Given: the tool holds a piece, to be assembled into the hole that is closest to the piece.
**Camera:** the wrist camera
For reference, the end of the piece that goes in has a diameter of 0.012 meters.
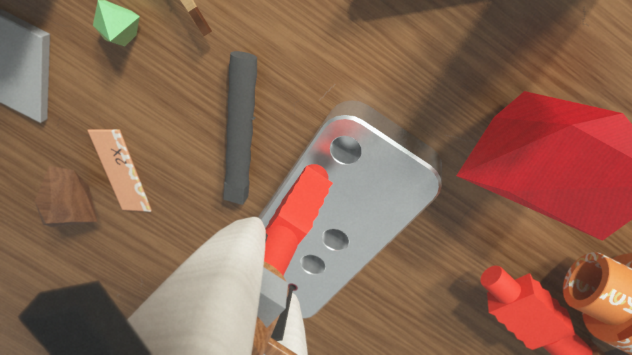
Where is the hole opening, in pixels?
[345, 150]

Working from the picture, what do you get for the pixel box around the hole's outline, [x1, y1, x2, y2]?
[330, 136, 361, 164]

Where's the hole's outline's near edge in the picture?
[351, 138]

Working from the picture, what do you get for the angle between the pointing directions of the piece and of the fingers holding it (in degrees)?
11.4 degrees

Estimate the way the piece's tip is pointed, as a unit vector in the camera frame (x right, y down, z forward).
[0.29, -0.53, 0.80]

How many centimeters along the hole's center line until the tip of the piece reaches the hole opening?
0.6 cm

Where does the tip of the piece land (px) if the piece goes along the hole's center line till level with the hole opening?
[319, 167]

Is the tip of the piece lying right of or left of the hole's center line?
left

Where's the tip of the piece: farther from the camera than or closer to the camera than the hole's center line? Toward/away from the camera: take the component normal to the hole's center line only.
farther

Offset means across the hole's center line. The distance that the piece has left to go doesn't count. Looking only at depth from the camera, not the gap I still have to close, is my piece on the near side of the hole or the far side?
It's on the far side.

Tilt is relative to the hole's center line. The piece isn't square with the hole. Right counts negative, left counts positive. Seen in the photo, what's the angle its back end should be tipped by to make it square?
-2.3°

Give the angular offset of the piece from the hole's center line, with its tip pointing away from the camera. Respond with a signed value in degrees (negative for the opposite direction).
-0.9
